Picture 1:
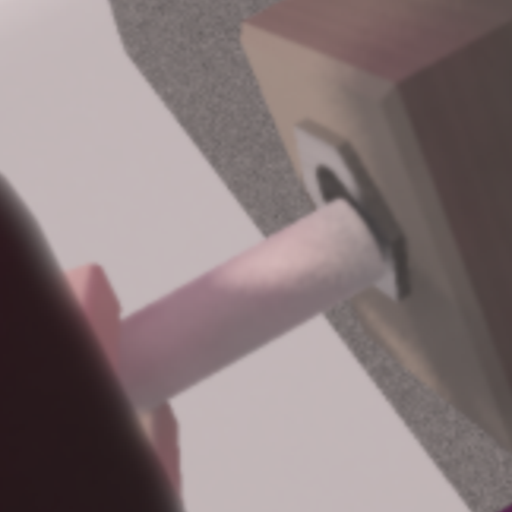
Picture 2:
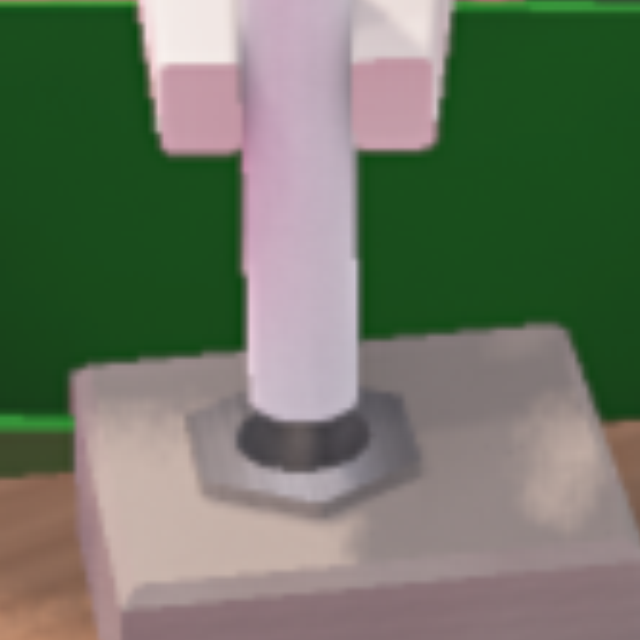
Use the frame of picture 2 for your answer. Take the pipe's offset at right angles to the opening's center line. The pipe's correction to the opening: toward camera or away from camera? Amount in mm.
Toward camera, 5 mm.

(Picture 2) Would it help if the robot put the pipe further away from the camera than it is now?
No
